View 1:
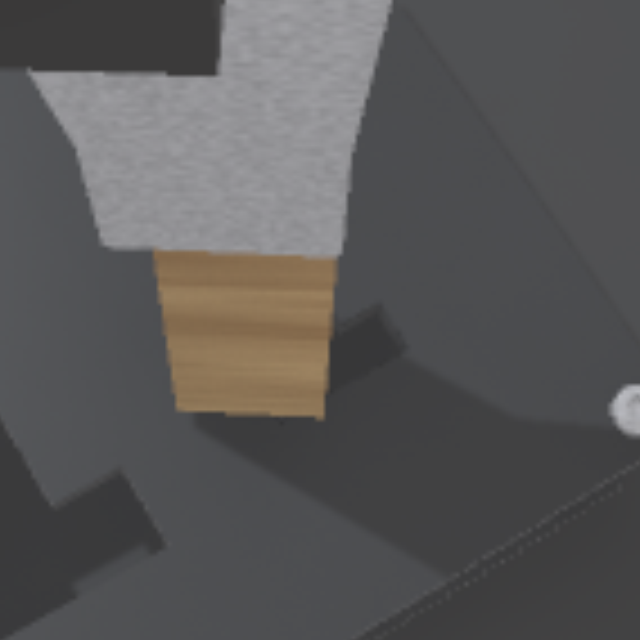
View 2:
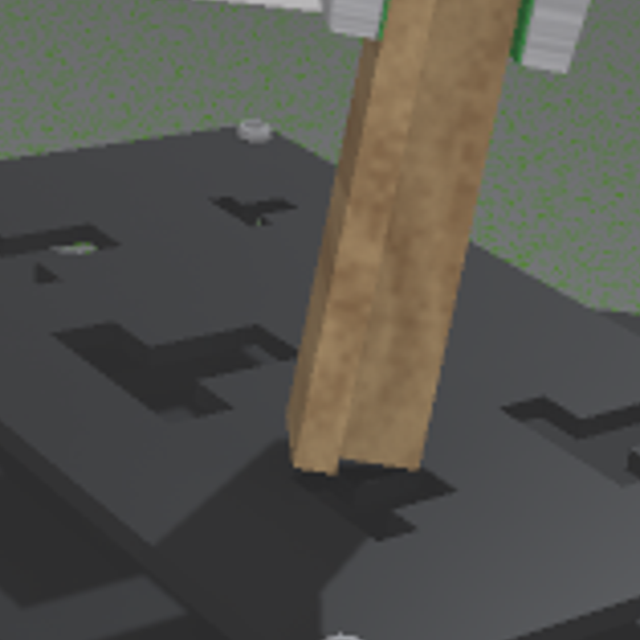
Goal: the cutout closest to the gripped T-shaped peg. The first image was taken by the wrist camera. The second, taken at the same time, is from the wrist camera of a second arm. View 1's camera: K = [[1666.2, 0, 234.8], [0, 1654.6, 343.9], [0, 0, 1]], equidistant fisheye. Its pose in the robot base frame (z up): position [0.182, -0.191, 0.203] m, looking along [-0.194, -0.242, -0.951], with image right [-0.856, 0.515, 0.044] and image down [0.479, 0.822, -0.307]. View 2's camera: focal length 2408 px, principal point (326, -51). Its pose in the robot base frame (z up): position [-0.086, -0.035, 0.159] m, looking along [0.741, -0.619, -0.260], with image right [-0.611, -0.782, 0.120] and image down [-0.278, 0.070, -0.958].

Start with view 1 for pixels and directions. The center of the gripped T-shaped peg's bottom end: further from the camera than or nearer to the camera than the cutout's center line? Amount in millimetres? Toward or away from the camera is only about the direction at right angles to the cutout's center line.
6 mm nearer
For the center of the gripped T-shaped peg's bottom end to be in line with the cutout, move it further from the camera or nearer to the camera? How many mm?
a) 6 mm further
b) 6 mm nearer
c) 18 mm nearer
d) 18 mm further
a
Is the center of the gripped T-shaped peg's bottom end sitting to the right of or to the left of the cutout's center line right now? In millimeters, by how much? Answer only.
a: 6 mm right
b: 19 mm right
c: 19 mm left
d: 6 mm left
d
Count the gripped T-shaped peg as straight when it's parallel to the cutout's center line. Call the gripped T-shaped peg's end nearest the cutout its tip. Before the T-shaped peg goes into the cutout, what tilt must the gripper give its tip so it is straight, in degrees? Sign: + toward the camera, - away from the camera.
-4°
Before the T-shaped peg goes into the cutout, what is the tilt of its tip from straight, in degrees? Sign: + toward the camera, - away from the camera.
+4°
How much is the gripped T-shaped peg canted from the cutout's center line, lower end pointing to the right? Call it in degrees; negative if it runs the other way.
5
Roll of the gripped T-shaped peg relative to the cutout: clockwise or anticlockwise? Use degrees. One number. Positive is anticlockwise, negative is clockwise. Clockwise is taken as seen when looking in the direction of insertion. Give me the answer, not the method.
-35
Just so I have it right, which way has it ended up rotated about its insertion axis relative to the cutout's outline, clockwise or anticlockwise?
Clockwise
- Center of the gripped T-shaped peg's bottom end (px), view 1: (254, 346)
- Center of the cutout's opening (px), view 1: (306, 322)
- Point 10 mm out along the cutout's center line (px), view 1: (313, 296)
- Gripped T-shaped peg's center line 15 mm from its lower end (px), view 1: (253, 297)
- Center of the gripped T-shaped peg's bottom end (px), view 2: (353, 450)
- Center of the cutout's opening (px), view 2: (387, 493)
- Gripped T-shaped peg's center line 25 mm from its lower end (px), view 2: (389, 280)
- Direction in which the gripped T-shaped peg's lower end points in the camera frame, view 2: [-0.20, 0.96, 0.18]
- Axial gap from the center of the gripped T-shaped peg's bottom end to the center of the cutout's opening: 3 mm
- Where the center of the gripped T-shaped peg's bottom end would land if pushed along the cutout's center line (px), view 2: (350, 468)
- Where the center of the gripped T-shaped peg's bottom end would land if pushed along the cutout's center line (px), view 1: (253, 353)
